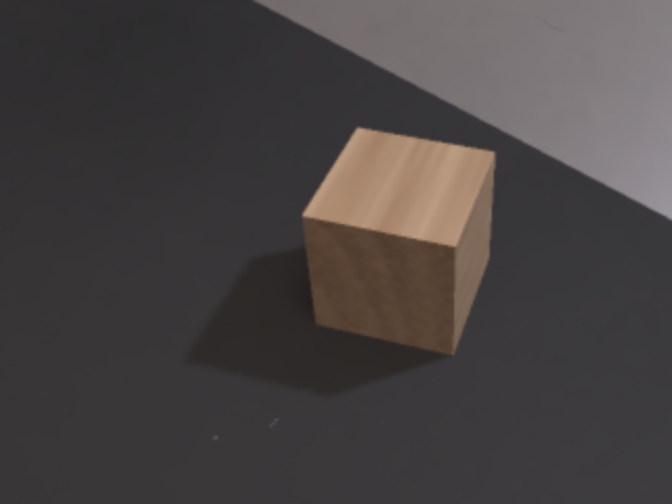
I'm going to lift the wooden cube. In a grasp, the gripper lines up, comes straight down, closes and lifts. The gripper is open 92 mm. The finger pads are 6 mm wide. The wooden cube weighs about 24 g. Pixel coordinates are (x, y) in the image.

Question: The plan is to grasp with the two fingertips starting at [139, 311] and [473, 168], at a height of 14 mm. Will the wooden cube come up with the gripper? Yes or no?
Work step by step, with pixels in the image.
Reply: Way in: clear.
The fingers overlap it by 20 mm from their tips.
They meet a corner or a slope.
That's too steep for friction to hold.
Answer: No
